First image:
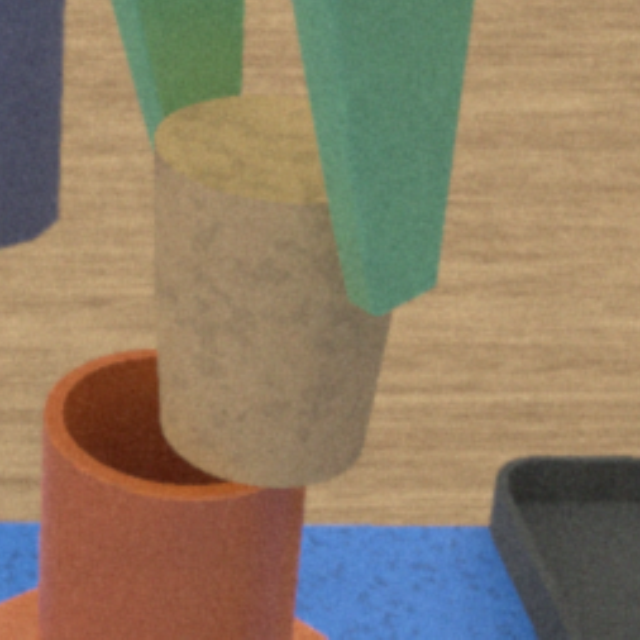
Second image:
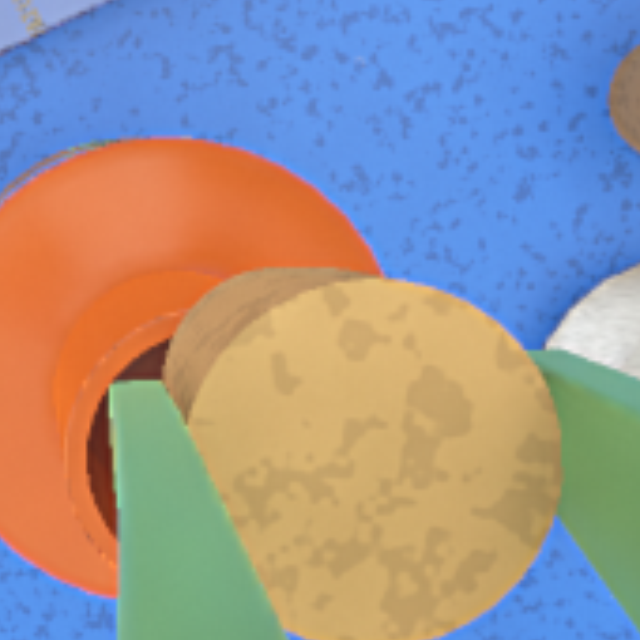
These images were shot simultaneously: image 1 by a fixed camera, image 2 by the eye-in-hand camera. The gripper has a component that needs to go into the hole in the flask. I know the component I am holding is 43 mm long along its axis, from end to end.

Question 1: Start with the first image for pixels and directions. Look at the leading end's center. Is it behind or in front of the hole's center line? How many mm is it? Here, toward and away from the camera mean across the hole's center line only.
in front, 0.3 mm
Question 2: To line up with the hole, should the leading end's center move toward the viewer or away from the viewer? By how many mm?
away, 0.3 mm
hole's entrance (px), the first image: (175, 417)
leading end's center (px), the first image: (261, 427)
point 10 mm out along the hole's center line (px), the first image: (179, 355)
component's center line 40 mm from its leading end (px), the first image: (282, 164)
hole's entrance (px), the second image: (218, 458)
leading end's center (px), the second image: (279, 381)
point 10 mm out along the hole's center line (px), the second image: (230, 479)
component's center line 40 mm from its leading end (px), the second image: (363, 459)
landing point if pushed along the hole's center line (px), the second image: (279, 381)
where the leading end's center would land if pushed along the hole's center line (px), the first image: (261, 428)
